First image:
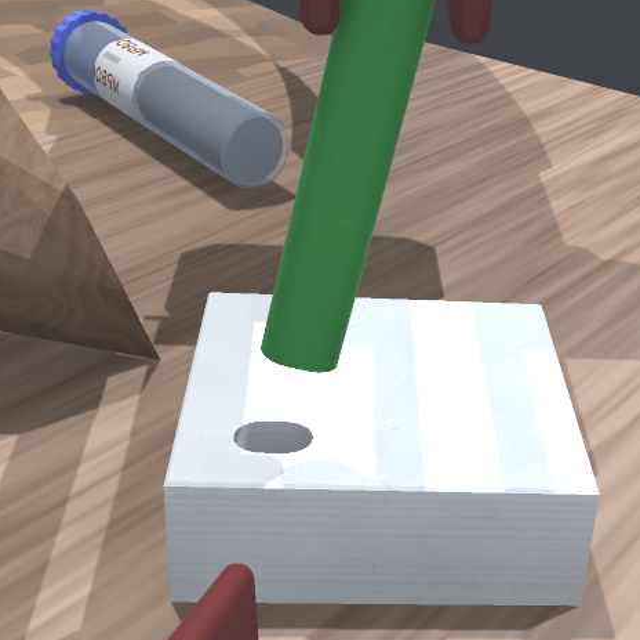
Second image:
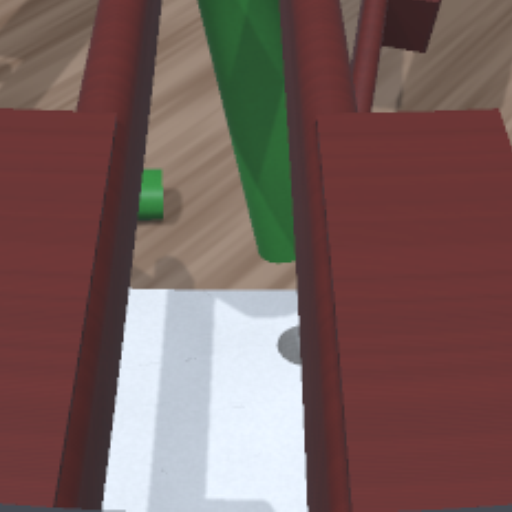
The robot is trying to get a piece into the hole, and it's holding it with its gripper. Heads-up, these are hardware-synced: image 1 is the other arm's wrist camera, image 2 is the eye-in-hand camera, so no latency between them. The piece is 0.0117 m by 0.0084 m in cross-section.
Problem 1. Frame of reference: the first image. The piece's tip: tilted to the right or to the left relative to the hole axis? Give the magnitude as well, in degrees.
12° left

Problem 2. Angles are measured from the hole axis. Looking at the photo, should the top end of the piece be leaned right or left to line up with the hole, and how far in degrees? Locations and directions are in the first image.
Left, 12°

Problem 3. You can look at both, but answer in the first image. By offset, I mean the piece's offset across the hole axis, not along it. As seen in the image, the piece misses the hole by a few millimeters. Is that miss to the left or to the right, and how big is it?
To the right, 4 mm

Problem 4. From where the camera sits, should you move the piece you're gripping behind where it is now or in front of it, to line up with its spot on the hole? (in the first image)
Behind

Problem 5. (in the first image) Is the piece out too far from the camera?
No

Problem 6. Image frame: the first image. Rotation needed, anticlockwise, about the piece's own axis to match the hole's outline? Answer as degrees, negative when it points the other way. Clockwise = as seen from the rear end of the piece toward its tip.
0

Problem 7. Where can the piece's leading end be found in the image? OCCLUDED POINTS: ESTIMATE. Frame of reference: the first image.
[299, 355]

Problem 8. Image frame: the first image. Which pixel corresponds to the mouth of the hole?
[273, 436]

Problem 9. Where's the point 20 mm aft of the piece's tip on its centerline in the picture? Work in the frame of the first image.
[329, 234]

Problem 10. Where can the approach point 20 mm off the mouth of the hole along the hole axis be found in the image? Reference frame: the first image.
[273, 325]

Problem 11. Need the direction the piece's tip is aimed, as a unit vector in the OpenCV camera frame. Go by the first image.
[-0.28, 0.83, 0.48]

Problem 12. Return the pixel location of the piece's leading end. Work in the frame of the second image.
[296, 242]

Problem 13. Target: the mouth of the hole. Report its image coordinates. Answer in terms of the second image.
[318, 344]

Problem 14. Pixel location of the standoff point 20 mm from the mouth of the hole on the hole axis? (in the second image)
[326, 250]

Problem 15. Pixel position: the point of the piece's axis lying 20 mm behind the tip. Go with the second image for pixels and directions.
[273, 140]

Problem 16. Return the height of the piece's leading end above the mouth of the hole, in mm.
18

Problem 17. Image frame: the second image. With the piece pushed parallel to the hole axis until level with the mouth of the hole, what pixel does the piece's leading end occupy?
[290, 325]

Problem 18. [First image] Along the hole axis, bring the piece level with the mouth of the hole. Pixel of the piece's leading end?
[298, 453]
